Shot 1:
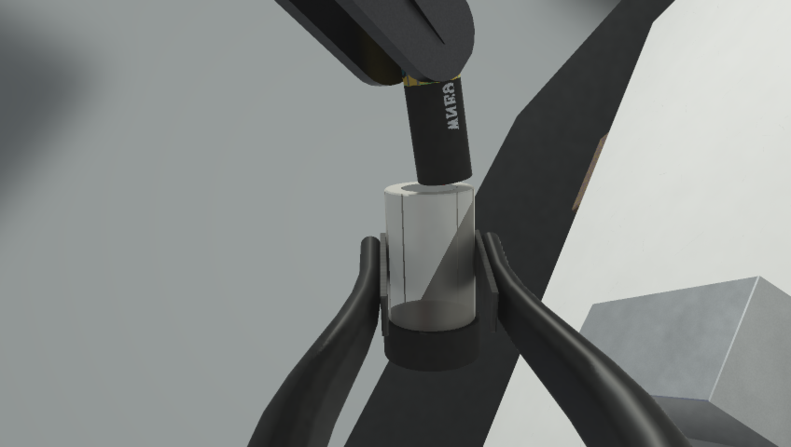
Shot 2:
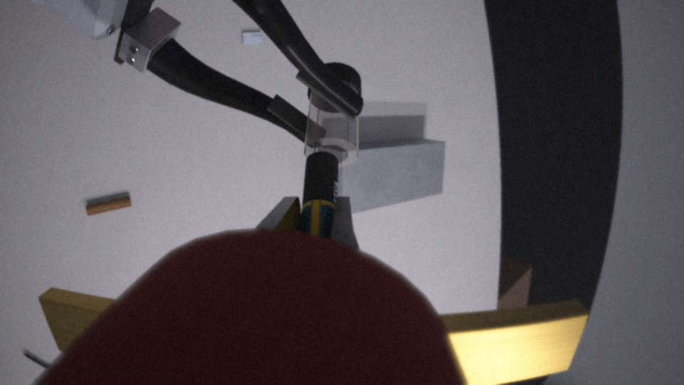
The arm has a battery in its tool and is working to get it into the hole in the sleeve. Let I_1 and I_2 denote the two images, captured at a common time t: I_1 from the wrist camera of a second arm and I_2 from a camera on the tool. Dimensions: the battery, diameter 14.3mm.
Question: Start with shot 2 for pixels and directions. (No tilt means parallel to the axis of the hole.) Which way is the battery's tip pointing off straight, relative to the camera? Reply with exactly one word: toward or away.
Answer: away
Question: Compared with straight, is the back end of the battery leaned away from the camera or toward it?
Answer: Toward the camera
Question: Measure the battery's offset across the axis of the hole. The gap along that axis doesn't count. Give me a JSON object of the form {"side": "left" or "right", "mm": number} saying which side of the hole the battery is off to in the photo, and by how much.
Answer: {"side": "left", "mm": 3.6}
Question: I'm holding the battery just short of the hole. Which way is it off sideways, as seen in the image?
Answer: Left.
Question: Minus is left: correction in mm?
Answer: 3.6 mm
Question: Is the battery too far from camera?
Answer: Yes
